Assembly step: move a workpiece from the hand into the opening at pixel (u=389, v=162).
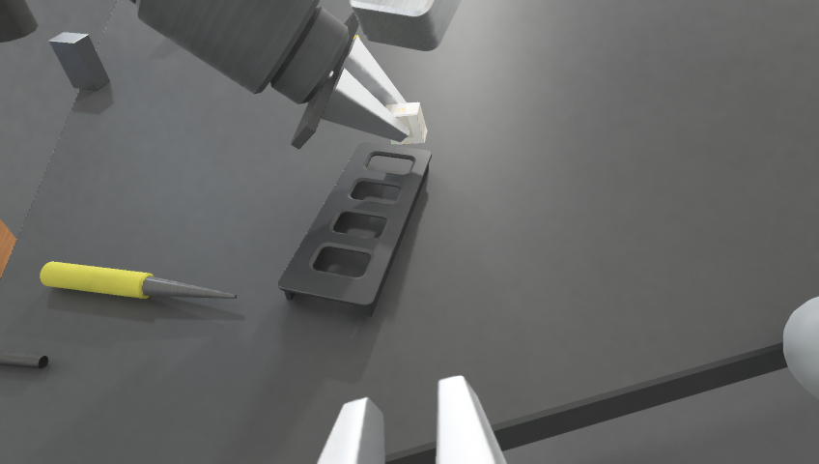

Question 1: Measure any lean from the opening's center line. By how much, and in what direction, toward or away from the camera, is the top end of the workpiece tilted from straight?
6.7° toward the camera
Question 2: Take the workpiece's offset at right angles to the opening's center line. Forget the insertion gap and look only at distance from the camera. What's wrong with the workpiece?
Too far from the camera.
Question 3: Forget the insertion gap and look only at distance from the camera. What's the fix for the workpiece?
Move it toward the camera.
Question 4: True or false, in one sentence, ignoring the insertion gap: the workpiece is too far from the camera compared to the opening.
True, it is too far from the camera.
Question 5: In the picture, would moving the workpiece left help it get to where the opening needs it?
Yes
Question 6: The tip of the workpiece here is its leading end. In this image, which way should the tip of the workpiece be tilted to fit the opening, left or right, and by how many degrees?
Left, 12.1 degrees
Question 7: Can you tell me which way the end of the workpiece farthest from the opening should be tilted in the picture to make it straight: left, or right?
Right
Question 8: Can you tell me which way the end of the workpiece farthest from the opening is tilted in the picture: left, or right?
Left
